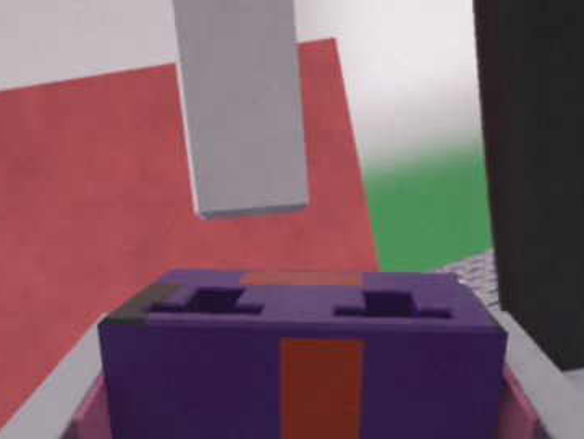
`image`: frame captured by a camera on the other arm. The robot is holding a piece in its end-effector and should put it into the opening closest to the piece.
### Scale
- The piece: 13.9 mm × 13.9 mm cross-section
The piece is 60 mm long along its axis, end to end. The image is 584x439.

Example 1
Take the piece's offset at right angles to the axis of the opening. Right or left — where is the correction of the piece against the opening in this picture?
Left

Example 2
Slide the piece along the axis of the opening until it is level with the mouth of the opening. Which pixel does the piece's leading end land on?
(247, 295)

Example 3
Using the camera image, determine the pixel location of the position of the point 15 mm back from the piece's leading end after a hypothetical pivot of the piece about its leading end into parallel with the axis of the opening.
(241, 92)

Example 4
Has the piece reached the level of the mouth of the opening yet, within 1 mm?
no

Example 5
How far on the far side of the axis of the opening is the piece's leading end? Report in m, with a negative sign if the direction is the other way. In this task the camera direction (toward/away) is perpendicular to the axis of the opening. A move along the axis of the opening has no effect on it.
0.0021

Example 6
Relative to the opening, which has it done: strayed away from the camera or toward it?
away

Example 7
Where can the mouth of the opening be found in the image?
(211, 299)

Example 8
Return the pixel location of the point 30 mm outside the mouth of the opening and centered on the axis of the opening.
(198, 48)

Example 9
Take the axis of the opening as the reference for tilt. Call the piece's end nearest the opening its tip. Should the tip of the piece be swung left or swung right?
It should be swung left.

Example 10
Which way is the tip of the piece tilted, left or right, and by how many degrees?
Right, 4 degrees

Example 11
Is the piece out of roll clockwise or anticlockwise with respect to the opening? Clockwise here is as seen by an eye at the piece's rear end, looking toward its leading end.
anticlockwise

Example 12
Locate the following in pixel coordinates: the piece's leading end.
(245, 216)

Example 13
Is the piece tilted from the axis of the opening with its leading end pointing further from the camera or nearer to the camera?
nearer

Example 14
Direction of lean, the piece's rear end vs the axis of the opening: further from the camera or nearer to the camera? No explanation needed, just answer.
further
